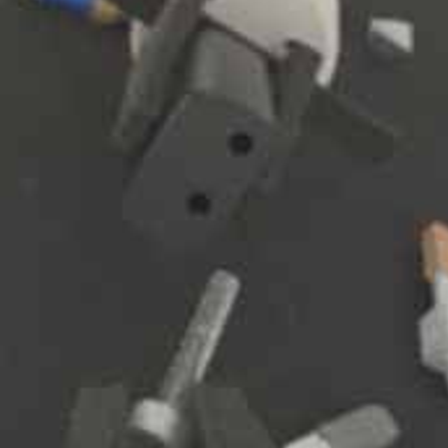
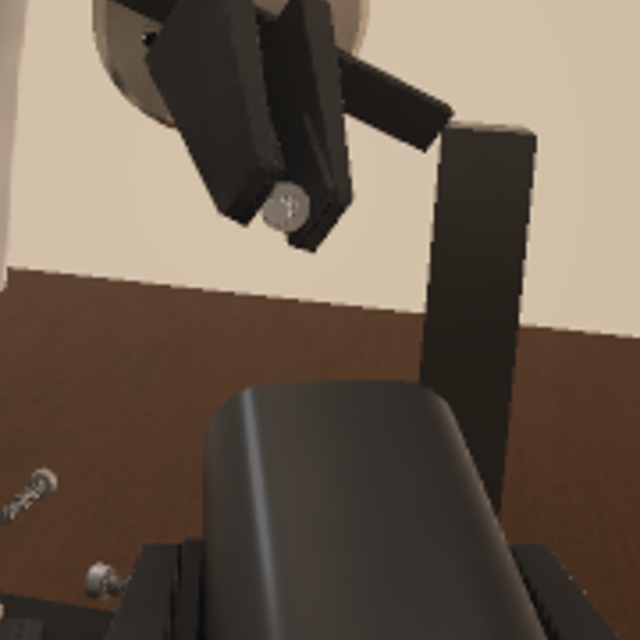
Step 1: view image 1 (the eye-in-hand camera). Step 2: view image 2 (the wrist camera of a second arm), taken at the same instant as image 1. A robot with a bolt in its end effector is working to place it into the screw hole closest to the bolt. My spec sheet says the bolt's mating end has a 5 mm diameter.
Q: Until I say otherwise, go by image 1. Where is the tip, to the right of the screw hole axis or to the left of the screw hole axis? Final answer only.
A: Left
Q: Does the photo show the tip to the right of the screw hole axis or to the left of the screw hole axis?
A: Left
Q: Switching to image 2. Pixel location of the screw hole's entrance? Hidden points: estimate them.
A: (286, 448)
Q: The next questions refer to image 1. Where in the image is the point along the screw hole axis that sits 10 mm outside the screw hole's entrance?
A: (241, 160)
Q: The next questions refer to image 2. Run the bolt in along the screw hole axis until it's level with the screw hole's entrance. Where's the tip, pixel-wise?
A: (327, 450)
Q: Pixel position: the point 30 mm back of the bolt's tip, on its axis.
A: (285, 207)
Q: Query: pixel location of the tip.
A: (276, 212)
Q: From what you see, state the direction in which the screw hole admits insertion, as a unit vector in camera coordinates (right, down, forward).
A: [0.06, 0.36, -0.93]
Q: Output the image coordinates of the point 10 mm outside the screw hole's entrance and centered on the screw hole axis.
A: (278, 396)
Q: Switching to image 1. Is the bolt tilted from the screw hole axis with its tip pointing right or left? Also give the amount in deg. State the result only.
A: Right, 18.4 deg
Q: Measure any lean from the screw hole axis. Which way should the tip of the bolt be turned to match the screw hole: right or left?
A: Left
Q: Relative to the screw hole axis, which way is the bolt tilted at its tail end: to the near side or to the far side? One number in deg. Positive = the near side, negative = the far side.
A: -13.6
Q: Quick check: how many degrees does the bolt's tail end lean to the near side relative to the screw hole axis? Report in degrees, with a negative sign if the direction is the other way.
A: -13.6
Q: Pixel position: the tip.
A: (225, 282)
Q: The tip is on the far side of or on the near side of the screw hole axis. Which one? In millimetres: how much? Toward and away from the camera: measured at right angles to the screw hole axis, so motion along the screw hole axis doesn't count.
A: Near side, 2.1 mm
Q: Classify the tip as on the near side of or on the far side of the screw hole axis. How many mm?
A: Near side, 2.1 mm
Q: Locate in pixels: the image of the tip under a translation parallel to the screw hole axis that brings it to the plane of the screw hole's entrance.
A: (224, 136)
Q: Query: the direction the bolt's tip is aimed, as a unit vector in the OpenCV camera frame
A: [0.44, -0.55, 0.71]
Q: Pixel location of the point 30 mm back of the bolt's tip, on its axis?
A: (161, 428)
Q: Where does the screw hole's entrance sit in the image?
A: (240, 144)
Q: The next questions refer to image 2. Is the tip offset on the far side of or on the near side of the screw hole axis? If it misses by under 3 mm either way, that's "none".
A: none
